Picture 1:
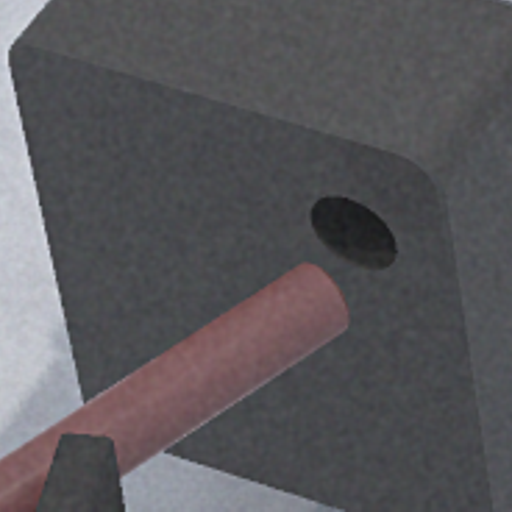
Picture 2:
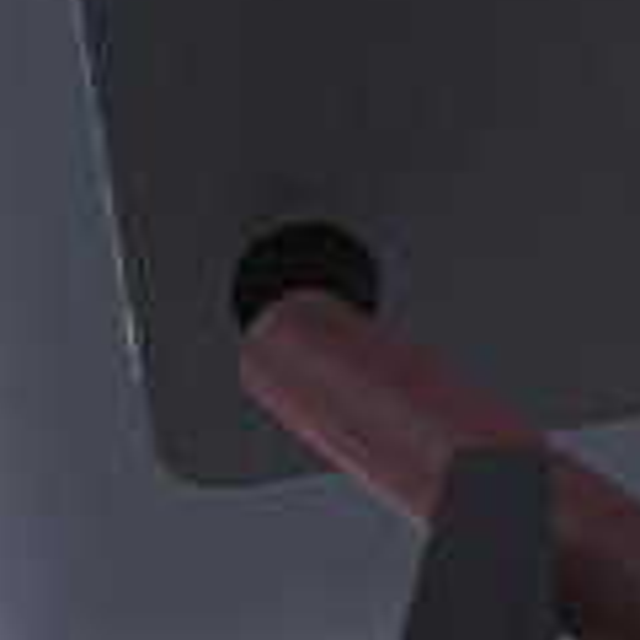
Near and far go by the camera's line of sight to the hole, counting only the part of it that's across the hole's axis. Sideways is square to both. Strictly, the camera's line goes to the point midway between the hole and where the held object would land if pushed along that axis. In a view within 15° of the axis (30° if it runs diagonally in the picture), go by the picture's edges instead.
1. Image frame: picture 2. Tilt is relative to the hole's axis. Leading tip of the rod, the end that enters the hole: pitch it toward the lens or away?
Away
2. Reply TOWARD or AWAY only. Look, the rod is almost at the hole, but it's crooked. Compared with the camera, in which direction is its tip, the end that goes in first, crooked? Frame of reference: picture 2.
TOWARD
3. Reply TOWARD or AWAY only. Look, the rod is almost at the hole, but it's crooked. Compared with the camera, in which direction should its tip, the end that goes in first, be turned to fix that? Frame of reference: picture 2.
AWAY
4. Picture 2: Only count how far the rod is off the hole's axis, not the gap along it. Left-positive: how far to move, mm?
-2.2 mm
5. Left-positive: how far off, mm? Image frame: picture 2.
2.2 mm
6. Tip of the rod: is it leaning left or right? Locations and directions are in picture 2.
Left.
